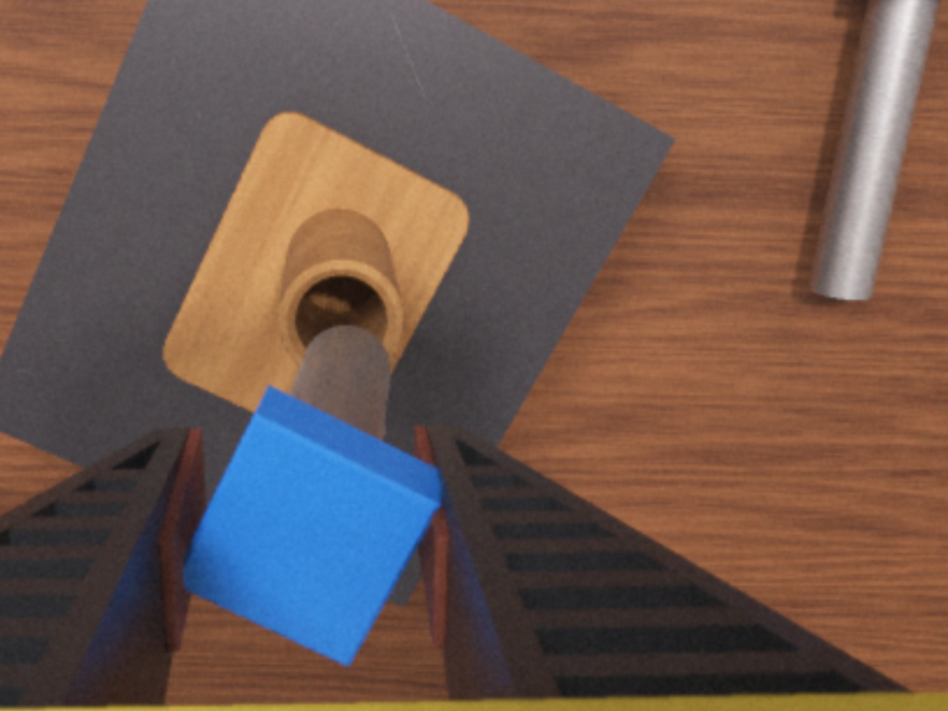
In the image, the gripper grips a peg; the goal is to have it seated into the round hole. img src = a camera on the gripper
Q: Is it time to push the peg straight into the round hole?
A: No. Tilt the peg's rear end 4° right and 4° farther from the camera, pivoting on its tip. Move the peg 4.2 mm closer to the camera. Then slide it straight in.
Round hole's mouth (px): (341, 323)
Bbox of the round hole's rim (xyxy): [295, 277, 387, 367]
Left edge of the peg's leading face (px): (302, 369)
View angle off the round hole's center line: 15°
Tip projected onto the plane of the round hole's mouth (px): (345, 346)
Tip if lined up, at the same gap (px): (342, 343)
